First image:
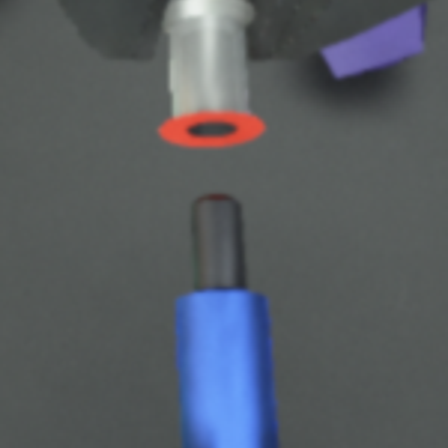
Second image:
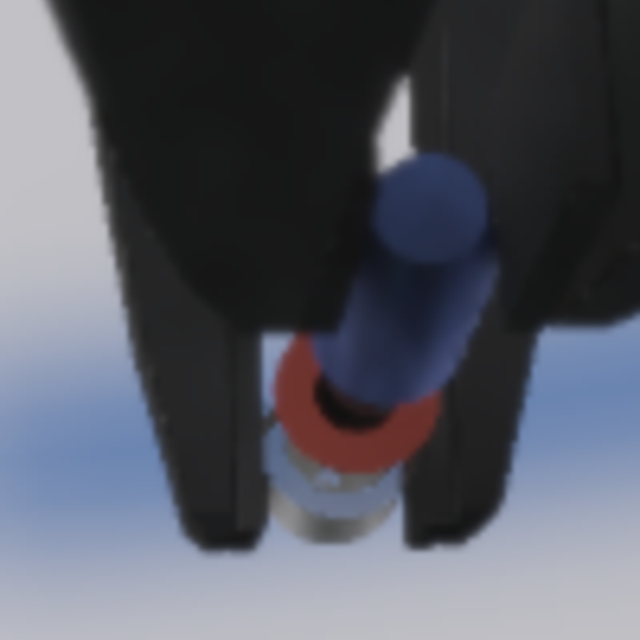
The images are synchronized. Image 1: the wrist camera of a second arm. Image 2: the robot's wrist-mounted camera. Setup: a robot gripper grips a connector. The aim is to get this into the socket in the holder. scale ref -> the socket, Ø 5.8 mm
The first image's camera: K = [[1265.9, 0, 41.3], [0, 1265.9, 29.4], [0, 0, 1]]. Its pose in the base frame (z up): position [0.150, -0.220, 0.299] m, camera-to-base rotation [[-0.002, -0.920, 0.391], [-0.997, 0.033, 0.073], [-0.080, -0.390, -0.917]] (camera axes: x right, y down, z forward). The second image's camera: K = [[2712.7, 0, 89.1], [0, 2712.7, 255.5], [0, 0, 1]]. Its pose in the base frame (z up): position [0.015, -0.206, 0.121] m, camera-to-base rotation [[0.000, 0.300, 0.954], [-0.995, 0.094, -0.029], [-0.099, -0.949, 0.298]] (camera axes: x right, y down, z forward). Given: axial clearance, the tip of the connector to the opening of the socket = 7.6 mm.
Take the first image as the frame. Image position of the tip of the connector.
(215, 199)

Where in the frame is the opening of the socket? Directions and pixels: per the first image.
(211, 129)

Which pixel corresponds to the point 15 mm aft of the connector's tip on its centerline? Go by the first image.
(223, 339)

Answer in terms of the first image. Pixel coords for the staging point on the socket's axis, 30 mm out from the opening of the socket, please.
(228, 412)

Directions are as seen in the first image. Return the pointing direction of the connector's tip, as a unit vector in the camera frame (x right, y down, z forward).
[0.00, -0.91, 0.41]

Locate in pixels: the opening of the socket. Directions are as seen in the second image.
(356, 393)

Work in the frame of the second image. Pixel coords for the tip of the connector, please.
(369, 379)

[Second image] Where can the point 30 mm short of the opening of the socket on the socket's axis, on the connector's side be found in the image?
(403, 252)

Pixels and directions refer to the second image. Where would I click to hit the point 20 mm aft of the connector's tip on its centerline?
(402, 285)

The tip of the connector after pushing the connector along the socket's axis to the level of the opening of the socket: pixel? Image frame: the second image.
(358, 410)

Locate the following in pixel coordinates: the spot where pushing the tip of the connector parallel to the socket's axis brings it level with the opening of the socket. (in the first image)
(211, 133)

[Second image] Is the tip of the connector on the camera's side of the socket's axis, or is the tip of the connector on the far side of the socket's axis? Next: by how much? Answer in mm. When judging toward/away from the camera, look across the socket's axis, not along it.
1 mm to the camera's side

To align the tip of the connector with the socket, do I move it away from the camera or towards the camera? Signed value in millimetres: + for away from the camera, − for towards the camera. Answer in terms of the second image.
1

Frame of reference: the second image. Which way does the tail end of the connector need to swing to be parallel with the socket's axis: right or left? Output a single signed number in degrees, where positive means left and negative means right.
0.0

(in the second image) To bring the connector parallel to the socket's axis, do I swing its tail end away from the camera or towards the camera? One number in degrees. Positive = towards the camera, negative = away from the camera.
0.0

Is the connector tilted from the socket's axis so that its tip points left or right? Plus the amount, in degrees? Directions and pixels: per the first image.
0.0°
